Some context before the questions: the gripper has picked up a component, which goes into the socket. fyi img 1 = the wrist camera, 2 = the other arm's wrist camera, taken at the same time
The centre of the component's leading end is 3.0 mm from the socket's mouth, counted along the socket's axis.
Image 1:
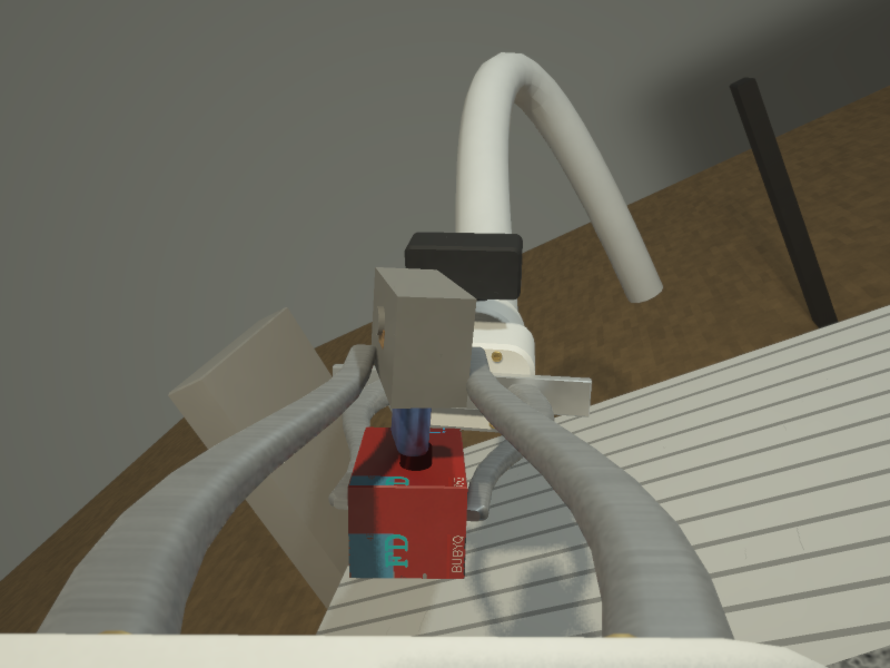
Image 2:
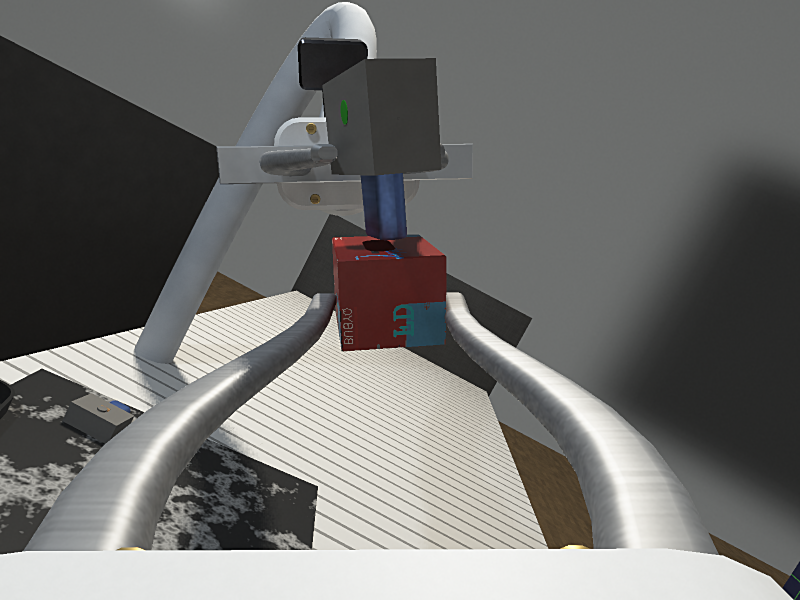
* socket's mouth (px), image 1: (416, 454)
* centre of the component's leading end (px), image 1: (408, 441)
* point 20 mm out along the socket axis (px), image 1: (417, 382)
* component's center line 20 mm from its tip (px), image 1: (413, 370)
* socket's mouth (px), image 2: (378, 245)
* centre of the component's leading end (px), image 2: (386, 235)
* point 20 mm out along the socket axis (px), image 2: (376, 174)
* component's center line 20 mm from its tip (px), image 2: (380, 163)
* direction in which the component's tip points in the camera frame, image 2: [0.07, 0.96, 0.26]
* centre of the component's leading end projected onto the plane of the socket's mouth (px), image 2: (386, 246)
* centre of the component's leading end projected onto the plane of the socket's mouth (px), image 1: (408, 451)
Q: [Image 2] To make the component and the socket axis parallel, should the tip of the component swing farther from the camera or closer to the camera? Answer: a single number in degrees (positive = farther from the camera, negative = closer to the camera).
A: 0.8
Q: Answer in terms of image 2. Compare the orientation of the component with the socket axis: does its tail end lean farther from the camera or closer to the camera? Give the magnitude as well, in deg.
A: 0.8° farther
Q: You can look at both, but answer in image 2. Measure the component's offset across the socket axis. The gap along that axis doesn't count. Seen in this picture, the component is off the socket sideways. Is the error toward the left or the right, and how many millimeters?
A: Toward the right, 2.3 mm
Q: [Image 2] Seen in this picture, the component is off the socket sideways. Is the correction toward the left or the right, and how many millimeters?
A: Toward the left, 2.3 mm
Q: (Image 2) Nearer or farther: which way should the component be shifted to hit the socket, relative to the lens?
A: Farther
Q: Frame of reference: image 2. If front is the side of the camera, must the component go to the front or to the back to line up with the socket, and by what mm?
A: To the back, 1.6 mm.
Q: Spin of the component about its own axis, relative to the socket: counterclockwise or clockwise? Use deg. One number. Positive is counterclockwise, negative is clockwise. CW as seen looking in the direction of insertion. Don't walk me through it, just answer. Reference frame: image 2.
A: 12.5
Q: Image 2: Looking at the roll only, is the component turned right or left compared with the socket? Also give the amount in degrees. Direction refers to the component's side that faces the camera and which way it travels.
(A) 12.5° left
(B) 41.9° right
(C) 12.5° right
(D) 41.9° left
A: C
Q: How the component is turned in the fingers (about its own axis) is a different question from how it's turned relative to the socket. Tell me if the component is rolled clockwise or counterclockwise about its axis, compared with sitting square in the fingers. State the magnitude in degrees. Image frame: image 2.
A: 12.5° counterclockwise
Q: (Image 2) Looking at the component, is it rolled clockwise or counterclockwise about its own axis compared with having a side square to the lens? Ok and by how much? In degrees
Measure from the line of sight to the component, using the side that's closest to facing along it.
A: 19.5° counterclockwise
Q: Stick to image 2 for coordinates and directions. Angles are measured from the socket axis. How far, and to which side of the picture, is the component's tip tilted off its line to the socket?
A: 3.5° to the right
